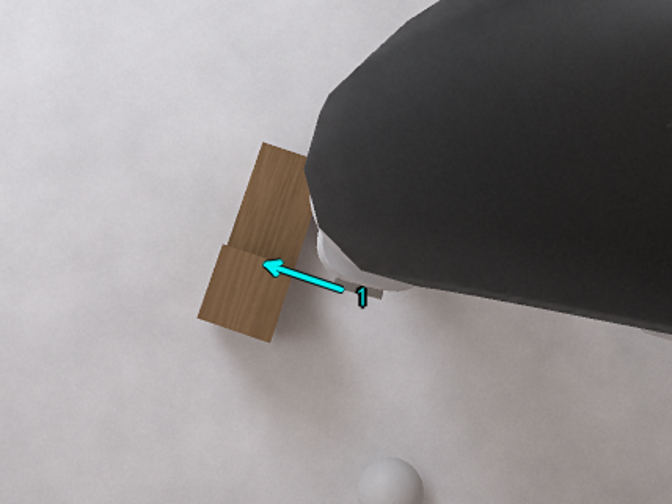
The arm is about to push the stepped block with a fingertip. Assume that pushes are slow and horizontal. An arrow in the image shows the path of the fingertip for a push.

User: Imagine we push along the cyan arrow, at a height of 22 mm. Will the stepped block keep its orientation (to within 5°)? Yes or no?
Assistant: Yes
